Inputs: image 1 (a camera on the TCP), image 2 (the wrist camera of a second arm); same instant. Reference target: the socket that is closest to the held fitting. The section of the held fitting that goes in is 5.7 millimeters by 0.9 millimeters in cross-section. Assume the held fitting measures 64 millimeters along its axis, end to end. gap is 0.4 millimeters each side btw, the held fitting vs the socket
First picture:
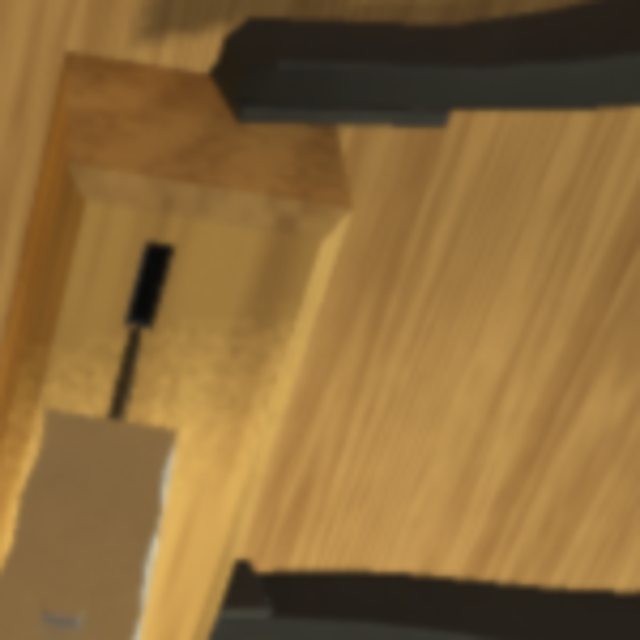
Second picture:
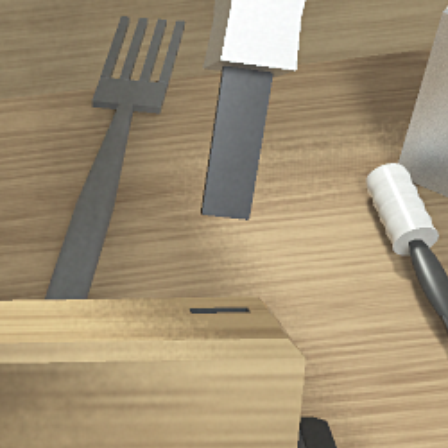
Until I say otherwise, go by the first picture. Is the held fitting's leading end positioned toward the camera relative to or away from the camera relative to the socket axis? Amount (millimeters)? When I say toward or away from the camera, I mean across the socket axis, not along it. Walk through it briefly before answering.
The first picture: tip at (130, 366), socket at (149, 285)
The second picture: tip at (224, 217), socket at (219, 310)
Let g be the gap along the axis, d the offset away from the first picture's camera, and s the offset to the right in the first picture
s ≈ -1.6 mm
In the first picture it looks 5.1 mm out along the axis: 0.54 g + 0.84 d + 0.01 s = 5.1
In the second picture it looks 10.7 mm out along the axis: 0.96 g - 0.12 d - 0.26 s = 10.7
Solving: g = 10.6 mm, d = -0.7 mm
Answer: Toward, 0.7 mm
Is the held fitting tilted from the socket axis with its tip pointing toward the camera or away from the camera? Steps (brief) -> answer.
If it were straight, the held fitting would be seen about 35° from end-on
It's seen about 26° from end-on
Its rear end leans 35 - 26 = 9° toward the camera, so its tip points away from the camera
Answer: Away
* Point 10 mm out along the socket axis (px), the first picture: (153, 368)
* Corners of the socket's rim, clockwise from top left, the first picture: (148, 244), (171, 248), (150, 326), (127, 322)
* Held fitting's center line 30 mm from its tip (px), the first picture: (73, 596)
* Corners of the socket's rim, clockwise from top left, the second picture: (191, 308), (245, 307), (248, 311), (193, 312)
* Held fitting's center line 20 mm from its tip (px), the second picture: (253, 32)
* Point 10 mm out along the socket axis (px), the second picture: (224, 225)
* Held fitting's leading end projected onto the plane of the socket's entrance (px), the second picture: (219, 306)
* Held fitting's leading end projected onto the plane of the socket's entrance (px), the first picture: (126, 278)
